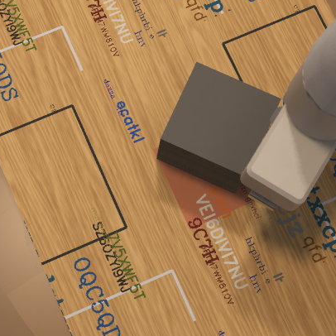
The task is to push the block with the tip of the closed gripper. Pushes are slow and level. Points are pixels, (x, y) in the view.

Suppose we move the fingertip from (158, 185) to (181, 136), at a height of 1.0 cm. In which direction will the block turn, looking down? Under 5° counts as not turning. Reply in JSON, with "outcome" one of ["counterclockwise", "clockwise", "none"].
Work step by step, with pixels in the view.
In the view, it goes mostly up.
The center of mass is at (216, 130). Projected to the push's height, it's at (213, 136).
The push's line passes left of the center of mass.
Pushing up, left of the center of mass, turns it clockwise.
Answer: {"outcome": "clockwise"}
